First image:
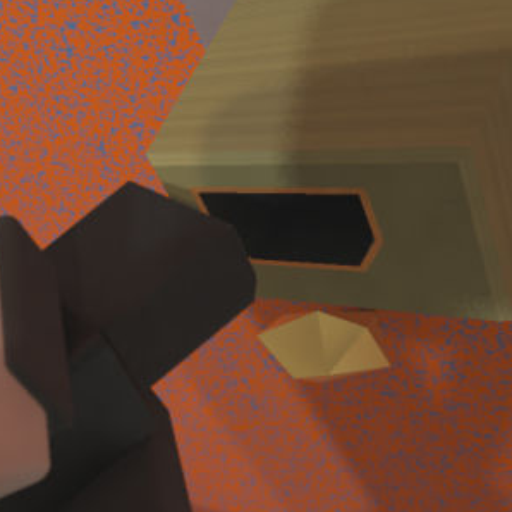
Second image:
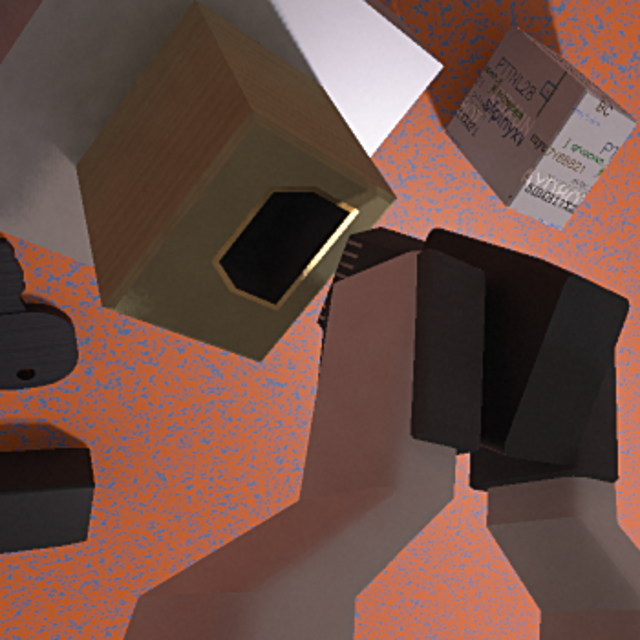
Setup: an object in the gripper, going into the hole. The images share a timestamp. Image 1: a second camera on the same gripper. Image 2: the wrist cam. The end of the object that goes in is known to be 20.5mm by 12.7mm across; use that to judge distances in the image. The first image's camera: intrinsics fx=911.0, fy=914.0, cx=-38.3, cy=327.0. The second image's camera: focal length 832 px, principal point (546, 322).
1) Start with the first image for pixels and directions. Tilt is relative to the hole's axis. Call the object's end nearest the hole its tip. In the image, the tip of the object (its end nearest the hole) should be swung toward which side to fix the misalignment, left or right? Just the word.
left

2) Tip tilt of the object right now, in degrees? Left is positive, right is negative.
-22.3°

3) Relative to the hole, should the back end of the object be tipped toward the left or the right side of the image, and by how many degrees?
Toward the right side, 22.3 degrees

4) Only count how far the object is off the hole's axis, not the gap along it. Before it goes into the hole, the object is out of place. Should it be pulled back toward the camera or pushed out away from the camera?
Pushed out

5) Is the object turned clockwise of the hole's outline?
No.

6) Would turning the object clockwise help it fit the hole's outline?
Yes.

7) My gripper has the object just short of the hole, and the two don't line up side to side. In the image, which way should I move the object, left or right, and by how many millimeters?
Right, 8.9 mm

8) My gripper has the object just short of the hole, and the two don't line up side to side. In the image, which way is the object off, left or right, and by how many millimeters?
Left, 8.9 mm

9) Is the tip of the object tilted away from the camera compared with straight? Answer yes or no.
no

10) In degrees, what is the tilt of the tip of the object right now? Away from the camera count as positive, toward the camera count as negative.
-11.9°

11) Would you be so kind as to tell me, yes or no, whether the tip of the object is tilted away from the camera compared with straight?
No
